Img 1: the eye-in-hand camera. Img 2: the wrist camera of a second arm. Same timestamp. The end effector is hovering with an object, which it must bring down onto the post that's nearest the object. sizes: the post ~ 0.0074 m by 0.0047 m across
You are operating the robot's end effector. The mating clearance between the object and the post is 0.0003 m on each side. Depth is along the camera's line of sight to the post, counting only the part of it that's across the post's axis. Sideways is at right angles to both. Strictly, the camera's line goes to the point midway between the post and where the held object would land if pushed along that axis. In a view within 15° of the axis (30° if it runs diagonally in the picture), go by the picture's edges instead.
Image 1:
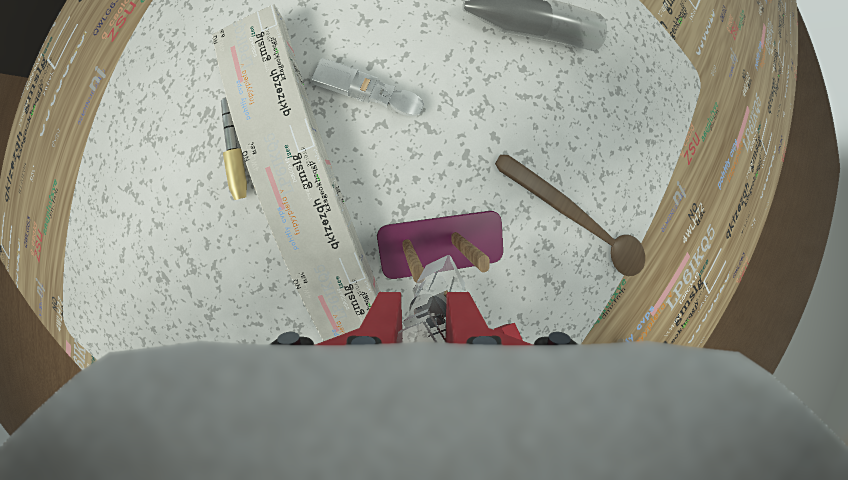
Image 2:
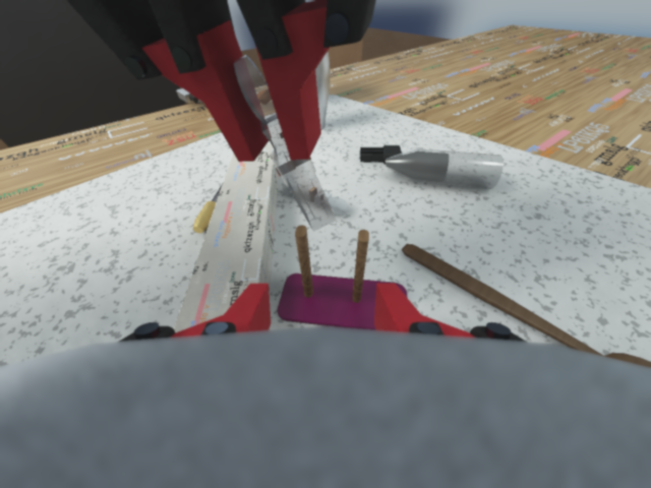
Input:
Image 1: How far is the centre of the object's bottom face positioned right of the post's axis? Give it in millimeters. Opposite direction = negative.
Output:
9.0
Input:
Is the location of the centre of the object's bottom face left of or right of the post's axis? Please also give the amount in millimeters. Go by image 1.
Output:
9.0 mm right
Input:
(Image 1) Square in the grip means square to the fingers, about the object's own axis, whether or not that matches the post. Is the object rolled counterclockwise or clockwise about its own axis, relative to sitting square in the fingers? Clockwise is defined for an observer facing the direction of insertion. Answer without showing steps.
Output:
Counterclockwise
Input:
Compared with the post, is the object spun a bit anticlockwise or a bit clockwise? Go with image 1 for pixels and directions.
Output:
anticlockwise
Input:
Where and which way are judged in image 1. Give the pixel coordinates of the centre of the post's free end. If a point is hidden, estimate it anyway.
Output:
[418, 274]
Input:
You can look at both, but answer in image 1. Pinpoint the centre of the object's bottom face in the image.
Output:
[445, 274]
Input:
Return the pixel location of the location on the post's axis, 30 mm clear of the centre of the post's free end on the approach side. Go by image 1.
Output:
[431, 305]
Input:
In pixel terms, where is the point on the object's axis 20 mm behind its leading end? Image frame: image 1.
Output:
[437, 298]
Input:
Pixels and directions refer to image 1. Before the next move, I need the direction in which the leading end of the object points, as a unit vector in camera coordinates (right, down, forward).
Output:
[0.19, -0.27, 0.94]
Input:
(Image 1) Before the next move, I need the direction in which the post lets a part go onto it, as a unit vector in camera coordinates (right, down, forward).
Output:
[-0.14, -0.21, 0.97]
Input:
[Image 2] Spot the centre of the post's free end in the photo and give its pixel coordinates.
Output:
[300, 230]
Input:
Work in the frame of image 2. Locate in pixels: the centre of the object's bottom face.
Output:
[321, 217]
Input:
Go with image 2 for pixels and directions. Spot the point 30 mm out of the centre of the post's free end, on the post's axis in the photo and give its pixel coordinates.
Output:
[292, 168]
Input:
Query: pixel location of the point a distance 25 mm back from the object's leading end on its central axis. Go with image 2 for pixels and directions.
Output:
[294, 165]
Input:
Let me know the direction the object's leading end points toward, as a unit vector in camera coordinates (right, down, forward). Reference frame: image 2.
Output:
[0.37, 0.66, 0.65]
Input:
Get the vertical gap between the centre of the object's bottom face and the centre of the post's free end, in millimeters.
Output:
7.7
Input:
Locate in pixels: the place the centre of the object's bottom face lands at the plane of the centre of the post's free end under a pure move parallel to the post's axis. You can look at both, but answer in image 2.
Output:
[322, 230]
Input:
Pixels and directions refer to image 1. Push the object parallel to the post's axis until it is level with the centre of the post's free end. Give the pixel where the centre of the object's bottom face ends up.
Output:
[441, 268]
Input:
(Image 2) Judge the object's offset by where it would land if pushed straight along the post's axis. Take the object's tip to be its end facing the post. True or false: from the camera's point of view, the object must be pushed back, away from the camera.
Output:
True
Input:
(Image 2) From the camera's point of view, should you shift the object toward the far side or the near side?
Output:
The far side
